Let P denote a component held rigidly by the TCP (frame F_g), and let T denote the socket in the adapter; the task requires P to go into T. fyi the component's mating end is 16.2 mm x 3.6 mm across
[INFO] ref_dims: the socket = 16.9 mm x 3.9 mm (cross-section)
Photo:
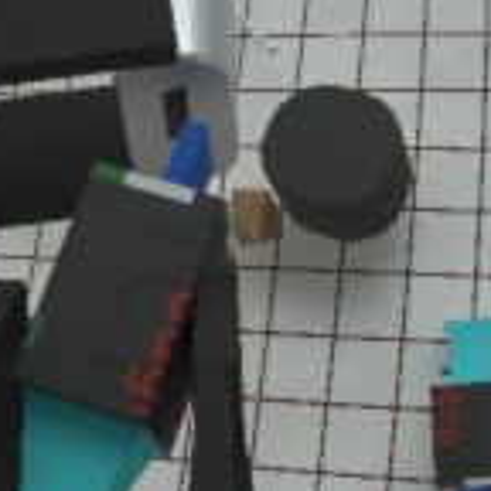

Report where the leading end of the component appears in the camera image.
(199, 143)

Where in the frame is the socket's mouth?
(176, 116)

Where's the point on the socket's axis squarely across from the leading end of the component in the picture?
(176, 158)

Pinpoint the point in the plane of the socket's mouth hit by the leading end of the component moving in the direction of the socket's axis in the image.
(198, 100)

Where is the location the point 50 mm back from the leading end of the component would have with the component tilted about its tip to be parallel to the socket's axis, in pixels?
(205, 469)

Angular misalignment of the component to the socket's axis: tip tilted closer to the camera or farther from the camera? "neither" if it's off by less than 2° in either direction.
Closer

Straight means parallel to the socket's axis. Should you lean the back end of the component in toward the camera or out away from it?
toward

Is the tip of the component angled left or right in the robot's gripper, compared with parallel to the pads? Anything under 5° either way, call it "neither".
Right

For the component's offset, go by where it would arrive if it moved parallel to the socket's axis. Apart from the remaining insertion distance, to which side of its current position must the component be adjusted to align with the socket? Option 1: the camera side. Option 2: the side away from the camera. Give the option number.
2

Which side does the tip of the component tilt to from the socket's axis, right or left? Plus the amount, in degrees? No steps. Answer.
Right, 20.0°

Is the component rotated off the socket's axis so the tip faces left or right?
Right

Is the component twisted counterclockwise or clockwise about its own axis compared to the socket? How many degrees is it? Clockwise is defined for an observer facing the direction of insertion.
0.0°
